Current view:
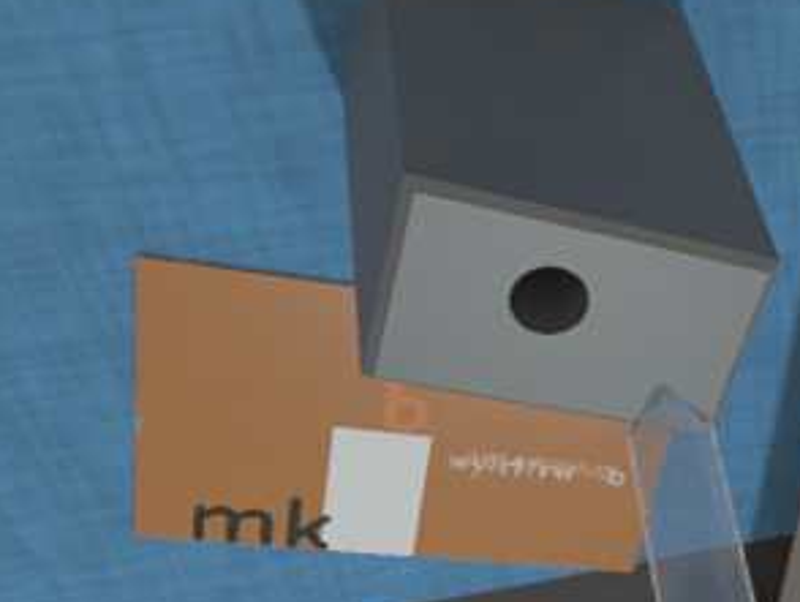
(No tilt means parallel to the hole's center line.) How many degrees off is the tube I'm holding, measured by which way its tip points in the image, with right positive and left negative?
2.0°
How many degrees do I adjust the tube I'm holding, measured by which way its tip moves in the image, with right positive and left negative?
-2.0°
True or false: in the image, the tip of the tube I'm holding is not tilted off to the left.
True
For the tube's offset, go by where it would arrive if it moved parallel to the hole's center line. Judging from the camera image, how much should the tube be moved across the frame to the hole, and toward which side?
9 mm toward the left
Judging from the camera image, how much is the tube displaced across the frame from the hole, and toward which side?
9 mm toward the right
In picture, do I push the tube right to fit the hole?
No
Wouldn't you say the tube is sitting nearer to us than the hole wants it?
Yes
